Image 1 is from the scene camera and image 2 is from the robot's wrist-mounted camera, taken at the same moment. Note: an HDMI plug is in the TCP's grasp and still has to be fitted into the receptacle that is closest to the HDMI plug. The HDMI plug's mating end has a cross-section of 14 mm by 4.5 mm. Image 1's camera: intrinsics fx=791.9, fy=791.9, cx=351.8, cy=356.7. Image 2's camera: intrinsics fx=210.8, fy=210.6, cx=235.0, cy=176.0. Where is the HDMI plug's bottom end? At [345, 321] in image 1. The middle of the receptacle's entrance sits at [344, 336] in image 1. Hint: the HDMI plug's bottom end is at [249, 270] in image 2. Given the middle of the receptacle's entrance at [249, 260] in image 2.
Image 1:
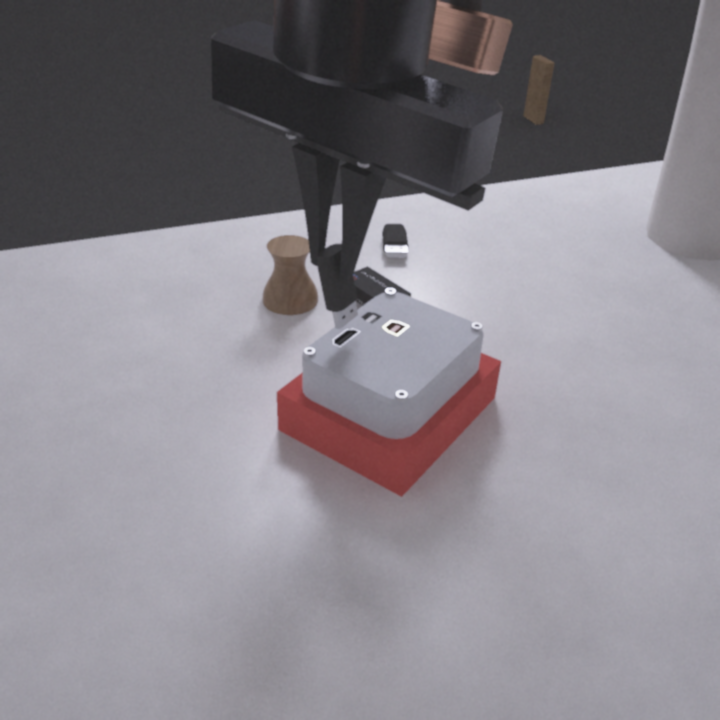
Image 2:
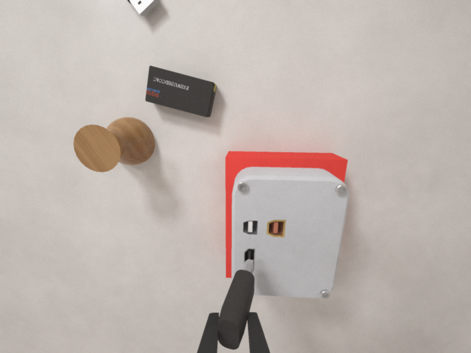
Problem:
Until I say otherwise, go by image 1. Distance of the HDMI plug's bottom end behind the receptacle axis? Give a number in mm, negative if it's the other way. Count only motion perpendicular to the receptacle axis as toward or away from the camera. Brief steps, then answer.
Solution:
Image 1: tip at [345, 321], receptacle at [344, 336]
Image 2: tip at [249, 270], receptacle at [249, 260]
Let g be the gap along the axis, d the offset away from image 1's camera, and s the offset to the right in image 1
s ≈ 0.0 mm
In image 1 it looks 6.9 mm out along the axis: 0.82 g + 0.58 d = 6.9
In image 2 it looks 4.8 mm out along the axis: 0.61 g - 0.66 d - 0.44 s = 4.8
Solving: g = 8.2 mm, d = 0.3 mm
Answer: +0.3
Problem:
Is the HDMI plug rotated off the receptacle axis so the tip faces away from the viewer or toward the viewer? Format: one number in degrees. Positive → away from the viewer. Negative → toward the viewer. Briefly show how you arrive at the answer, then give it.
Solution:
Tip at [345, 321]
30 mm back along its center line: [333, 260]
If it were straight, that would be at [347, 263]
The difference has a component of 4.0 px away from the viewer
At about 1.17 px/mm, that's 4.0 / 1.17 = 3.4 mm
Its back end leans asin(3.4 / 30) = 7° that way, so its tip points toward the viewer
Answer: -7
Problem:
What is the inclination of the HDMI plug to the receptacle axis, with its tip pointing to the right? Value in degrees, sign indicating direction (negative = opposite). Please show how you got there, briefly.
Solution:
Tip at [345, 321]
30 mm back along its center line: [333, 260]
If it were straight, that would be at [347, 263]
The difference has a component of 13.9 px to the left
At about 2.32 px/mm, that's 13.9 / 2.32 = 6.0 mm
Its back end leans asin(6.0 / 30) = 12° that way, so its tip points to the right
Answer: +12
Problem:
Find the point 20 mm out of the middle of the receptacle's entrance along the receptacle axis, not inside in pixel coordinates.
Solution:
[346, 299]
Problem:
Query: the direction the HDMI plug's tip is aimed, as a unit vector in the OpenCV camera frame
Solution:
[0.17, 0.85, 0.49]
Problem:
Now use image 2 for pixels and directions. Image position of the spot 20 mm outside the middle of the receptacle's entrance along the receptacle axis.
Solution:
[249, 288]
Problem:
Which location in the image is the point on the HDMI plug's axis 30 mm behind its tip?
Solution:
[232, 322]
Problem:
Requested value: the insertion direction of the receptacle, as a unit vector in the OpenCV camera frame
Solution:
[0.05, -0.28, 0.96]
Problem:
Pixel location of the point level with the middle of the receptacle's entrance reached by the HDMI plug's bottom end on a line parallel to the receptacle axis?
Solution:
[248, 259]
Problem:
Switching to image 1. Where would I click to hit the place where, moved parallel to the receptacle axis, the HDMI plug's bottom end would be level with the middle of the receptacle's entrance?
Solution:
[344, 336]
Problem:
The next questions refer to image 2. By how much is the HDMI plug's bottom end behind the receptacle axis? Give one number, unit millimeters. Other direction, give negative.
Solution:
-0.3
